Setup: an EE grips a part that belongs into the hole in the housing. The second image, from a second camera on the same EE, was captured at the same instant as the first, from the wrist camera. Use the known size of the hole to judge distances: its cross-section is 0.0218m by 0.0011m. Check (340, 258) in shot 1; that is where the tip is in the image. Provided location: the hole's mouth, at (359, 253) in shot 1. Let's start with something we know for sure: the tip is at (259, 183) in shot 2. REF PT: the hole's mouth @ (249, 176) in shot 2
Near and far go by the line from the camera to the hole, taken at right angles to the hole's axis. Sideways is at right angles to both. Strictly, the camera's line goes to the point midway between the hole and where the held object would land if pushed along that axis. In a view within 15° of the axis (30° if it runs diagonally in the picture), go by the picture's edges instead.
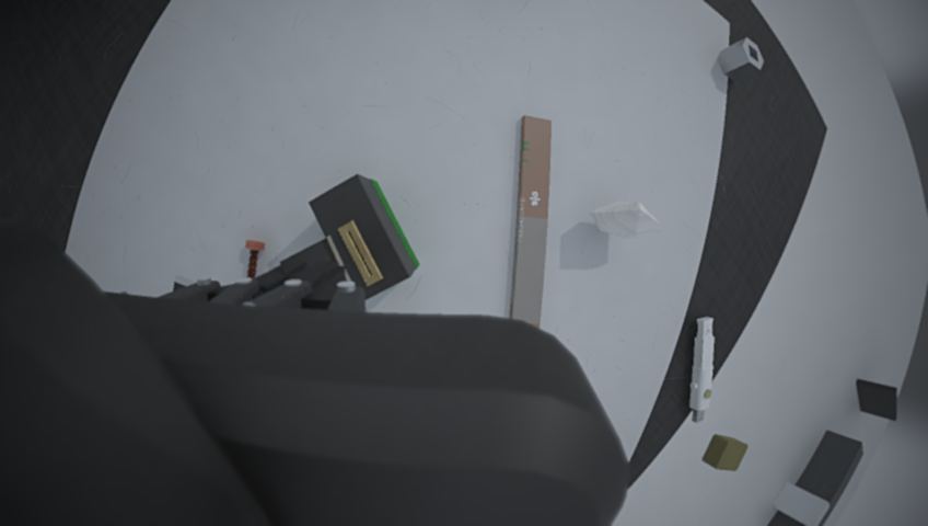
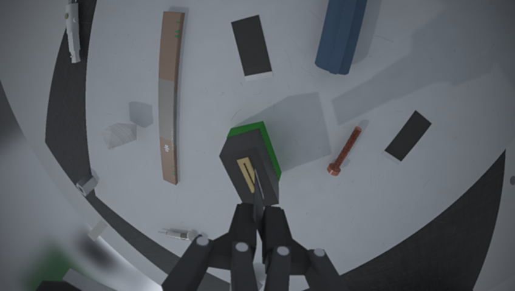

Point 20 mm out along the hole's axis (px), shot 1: (347, 258)
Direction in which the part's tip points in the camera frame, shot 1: [0.00, -0.21, 0.98]
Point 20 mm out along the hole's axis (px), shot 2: (246, 196)
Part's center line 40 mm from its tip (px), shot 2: (259, 225)
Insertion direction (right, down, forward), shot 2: [0.06, -0.44, 0.89]
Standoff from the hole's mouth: 7.7 mm
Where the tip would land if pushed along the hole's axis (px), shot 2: (260, 176)
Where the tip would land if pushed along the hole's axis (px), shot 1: (344, 256)

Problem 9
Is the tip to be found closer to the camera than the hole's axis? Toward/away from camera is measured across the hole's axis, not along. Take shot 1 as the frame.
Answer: No

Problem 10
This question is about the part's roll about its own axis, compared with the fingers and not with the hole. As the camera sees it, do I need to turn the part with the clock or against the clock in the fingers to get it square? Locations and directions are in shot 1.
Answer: with

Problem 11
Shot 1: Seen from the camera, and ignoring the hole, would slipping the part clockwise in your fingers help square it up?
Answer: Yes

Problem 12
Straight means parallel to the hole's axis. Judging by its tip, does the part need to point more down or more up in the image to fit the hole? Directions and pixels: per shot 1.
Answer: down

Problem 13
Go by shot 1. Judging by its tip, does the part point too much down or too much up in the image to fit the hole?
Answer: up

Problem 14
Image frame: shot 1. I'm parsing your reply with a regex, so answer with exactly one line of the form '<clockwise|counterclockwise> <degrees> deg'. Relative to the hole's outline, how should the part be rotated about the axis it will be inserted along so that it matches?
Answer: counterclockwise 5 deg

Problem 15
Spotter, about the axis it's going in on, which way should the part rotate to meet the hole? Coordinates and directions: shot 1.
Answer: Counterclockwise

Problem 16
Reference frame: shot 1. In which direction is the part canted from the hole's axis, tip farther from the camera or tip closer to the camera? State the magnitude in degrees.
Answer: Closer, 5°

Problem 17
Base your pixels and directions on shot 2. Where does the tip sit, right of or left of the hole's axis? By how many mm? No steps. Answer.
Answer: Right, 6.8 mm

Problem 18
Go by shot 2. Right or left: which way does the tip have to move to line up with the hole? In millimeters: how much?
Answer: Left, 6.8 mm
